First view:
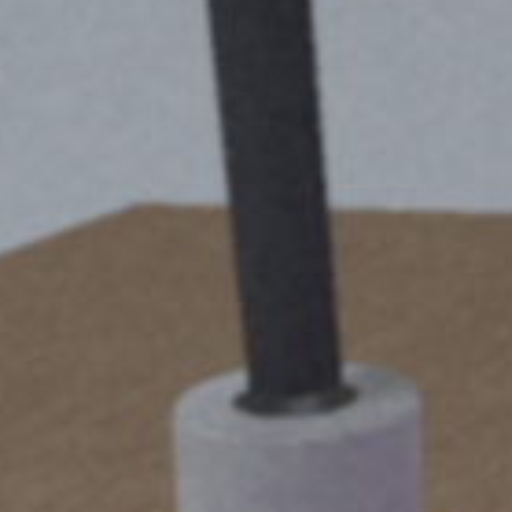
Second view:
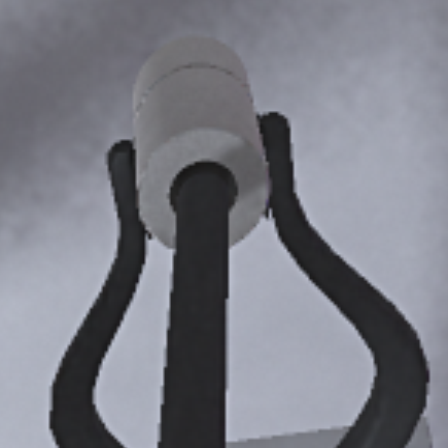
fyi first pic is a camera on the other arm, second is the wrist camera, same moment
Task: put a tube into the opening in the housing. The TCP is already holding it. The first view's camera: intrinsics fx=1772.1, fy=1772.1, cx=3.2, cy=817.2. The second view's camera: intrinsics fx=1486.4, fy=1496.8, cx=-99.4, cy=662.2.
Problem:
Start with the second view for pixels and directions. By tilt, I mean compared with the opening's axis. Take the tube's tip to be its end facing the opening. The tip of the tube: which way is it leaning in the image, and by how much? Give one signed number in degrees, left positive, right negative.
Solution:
-3.9°
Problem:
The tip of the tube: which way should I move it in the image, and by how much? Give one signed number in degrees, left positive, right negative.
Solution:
3.9°
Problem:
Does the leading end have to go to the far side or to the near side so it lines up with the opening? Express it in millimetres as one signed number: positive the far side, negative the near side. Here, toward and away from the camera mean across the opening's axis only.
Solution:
-0.1
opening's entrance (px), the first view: (295, 398)
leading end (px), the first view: (295, 384)
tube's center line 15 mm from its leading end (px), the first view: (279, 216)
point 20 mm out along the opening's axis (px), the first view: (289, 171)
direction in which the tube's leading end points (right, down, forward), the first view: [0.17, 0.86, 0.48]
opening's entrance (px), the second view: (203, 193)
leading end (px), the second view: (203, 197)
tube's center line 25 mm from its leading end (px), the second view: (200, 260)
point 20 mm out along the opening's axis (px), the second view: (209, 242)
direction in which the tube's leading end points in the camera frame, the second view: [0.17, -0.63, 0.76]
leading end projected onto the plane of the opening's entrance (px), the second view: (203, 194)
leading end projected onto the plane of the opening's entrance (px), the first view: (295, 398)
